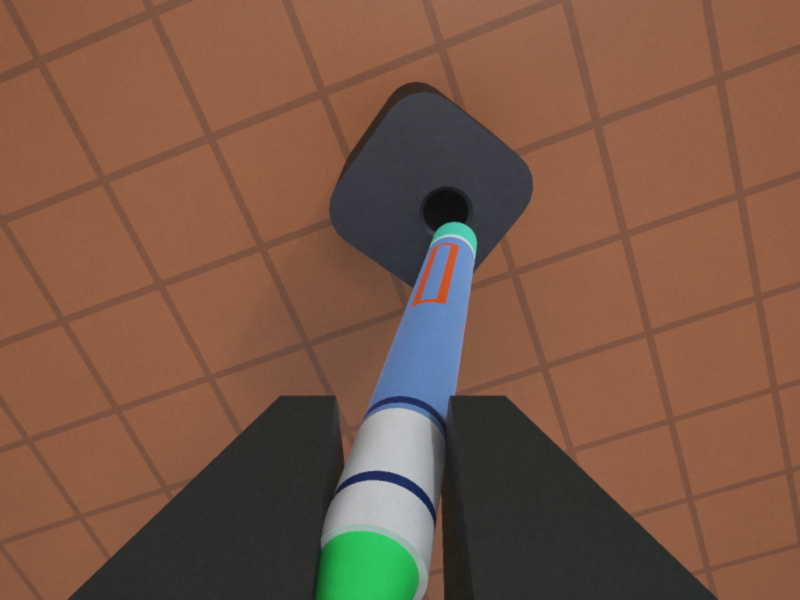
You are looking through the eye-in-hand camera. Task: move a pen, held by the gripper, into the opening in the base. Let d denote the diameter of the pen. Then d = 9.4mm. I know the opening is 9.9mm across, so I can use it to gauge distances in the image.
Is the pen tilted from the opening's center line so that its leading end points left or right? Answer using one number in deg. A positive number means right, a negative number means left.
9
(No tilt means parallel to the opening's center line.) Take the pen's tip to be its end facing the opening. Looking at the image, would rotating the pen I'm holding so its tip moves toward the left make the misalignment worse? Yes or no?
No
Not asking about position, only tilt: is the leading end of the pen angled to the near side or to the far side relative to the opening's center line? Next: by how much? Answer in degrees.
3° to the far side
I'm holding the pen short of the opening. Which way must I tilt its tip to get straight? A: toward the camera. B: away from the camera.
A
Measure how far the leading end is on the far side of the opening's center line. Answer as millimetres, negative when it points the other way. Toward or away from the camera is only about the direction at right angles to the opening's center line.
5.9
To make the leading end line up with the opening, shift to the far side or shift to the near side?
near side
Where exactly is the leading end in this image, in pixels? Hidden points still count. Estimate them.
[454, 242]
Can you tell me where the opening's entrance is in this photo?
[446, 213]
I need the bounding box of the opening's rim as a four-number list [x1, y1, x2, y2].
[423, 190, 469, 235]
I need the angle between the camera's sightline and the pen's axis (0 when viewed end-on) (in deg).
16
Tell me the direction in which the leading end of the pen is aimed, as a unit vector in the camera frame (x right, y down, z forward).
[0.16, -0.36, 0.92]
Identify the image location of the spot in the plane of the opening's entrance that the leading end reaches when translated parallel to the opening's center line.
[453, 238]
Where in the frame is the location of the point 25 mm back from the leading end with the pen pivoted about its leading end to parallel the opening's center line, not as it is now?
[467, 282]
